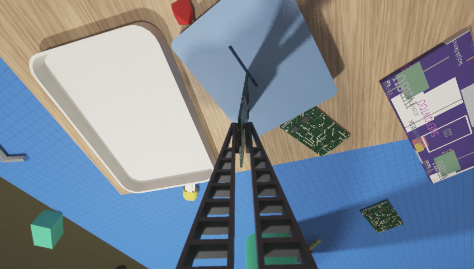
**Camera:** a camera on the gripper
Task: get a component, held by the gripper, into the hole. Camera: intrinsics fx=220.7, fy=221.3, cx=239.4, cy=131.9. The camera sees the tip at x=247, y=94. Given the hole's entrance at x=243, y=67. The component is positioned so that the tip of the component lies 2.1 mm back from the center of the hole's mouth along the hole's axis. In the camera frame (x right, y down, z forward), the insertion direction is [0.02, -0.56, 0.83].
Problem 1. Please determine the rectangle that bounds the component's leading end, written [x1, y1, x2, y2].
[246, 73, 248, 114]
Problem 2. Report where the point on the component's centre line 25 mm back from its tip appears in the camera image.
x=245, y=110
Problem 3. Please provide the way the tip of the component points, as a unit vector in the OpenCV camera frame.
[0.09, -0.59, 0.80]
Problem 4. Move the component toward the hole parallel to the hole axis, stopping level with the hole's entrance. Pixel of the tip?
x=247, y=93
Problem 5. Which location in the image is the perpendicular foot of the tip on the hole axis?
x=243, y=68
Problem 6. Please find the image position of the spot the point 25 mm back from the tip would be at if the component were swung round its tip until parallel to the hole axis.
x=247, y=109
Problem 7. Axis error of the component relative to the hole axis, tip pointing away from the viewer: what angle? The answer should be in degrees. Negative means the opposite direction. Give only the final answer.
-2
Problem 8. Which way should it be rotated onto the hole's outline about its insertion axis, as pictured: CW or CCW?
CCW
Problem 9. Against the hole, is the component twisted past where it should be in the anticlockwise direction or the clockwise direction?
clockwise
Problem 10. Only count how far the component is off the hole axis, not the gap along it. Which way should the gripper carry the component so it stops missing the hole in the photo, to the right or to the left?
It should carry it to the left.
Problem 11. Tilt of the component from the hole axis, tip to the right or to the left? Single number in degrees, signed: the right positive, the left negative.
+4
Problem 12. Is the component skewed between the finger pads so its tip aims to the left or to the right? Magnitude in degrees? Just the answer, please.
Right, 6 degrees
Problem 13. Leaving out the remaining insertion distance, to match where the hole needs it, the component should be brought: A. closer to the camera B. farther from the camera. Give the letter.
A
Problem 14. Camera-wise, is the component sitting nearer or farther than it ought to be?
farther
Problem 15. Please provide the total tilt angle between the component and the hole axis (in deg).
5 degrees
